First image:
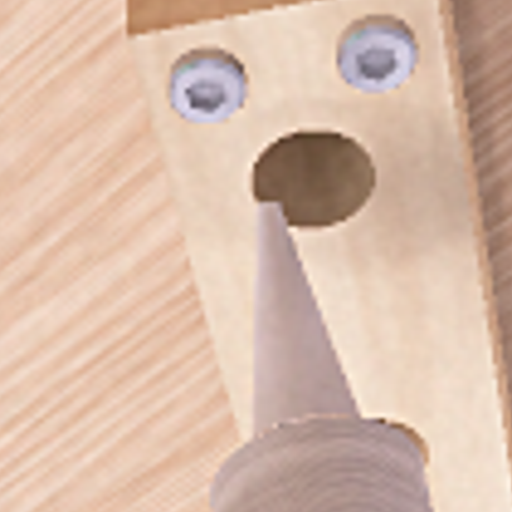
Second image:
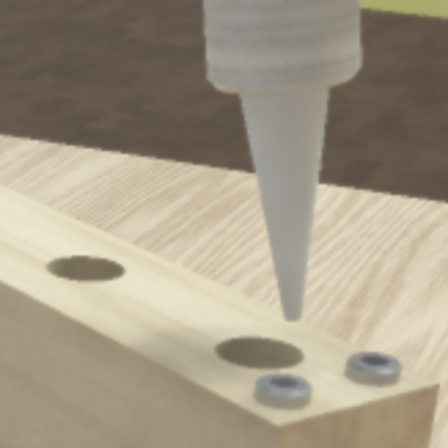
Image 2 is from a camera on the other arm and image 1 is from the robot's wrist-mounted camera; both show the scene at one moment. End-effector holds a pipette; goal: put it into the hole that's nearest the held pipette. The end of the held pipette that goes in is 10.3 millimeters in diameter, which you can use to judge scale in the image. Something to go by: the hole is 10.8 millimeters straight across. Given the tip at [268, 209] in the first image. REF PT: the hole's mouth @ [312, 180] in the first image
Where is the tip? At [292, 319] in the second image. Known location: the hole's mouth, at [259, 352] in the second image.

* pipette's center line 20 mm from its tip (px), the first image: [301, 396]
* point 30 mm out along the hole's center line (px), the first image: [327, 436]
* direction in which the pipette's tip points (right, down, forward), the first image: [-0.11, -0.86, 0.49]
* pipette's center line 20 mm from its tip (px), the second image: [286, 150]
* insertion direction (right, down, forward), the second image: [-0.04, 0.87, 0.49]
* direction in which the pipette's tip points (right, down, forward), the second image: [0.10, 0.90, 0.43]
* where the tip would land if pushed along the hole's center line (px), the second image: [289, 350]
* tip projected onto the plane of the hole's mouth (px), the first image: [266, 178]

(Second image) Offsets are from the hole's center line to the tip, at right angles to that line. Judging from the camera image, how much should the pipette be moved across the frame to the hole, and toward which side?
3 mm toward the left

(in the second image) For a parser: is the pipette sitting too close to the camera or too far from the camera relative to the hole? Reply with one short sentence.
It is too far from the camera.

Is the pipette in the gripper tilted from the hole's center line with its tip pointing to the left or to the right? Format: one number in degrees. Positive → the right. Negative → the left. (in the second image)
9

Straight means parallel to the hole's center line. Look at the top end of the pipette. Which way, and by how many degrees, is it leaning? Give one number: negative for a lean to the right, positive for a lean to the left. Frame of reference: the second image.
+9°

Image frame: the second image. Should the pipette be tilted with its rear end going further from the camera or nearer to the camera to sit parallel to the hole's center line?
nearer
